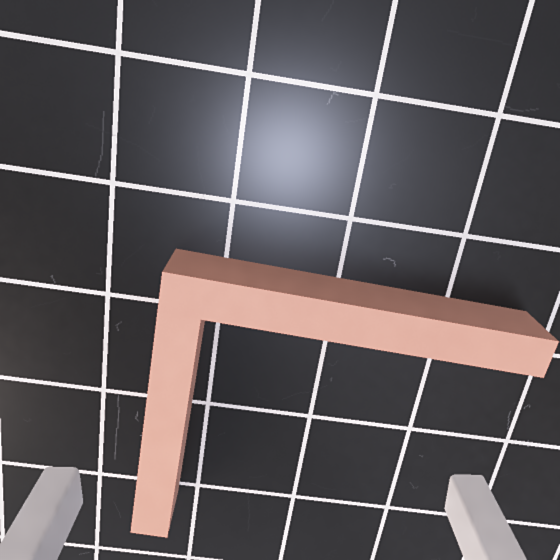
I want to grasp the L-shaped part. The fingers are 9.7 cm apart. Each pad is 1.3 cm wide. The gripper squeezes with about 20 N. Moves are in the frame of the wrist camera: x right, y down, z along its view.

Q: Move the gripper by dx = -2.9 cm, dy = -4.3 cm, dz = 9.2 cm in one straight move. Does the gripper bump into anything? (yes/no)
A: yes

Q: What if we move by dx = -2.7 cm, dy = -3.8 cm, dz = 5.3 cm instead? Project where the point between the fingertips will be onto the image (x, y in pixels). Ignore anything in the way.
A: [194, 328]

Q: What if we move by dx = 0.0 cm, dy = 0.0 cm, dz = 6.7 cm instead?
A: [270, 421]
